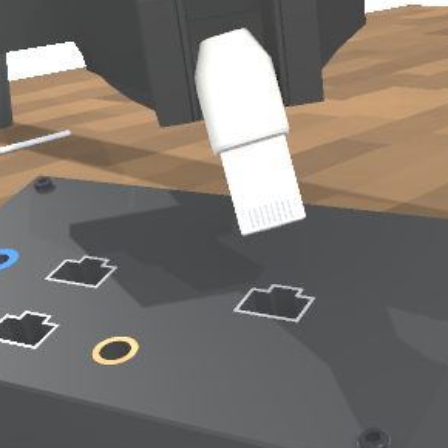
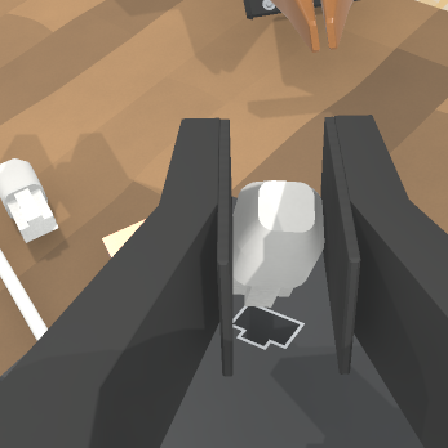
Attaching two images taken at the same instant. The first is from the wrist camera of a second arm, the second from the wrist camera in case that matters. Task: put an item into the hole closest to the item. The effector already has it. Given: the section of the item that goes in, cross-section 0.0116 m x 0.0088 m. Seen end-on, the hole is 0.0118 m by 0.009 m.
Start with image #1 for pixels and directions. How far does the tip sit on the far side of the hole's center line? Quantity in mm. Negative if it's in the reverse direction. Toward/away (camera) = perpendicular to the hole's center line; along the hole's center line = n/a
3.1

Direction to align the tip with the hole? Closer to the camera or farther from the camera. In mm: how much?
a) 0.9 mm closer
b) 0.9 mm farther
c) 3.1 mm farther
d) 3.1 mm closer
d

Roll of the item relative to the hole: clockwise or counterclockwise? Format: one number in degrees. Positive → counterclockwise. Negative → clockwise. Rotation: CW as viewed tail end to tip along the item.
31

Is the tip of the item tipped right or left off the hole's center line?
Right

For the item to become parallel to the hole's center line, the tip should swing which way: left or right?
Left

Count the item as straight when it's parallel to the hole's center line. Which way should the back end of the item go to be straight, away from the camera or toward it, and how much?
Toward the camera, 31 degrees.

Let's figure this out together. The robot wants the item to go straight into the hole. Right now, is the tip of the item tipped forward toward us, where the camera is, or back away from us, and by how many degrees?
Forward toward us, 31 degrees.
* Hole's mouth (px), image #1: (274, 304)
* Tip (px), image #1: (273, 227)
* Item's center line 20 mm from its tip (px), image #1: (244, 117)
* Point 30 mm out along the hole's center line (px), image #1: (255, 156)
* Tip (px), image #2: (258, 278)
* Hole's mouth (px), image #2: (266, 324)
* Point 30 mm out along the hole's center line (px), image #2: (267, 201)
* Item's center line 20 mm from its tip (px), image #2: (273, 239)
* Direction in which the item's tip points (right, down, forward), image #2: [-0.10, 0.45, 0.89]
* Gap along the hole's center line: 14.4 mm
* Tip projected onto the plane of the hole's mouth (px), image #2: (257, 335)
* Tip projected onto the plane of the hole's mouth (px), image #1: (281, 294)

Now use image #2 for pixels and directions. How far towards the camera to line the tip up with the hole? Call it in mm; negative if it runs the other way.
-3.1

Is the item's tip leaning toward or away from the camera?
It's leaning away from the camera.

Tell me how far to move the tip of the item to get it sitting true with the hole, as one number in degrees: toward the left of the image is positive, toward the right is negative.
-7°

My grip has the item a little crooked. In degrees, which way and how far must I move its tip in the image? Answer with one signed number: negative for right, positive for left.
-7°
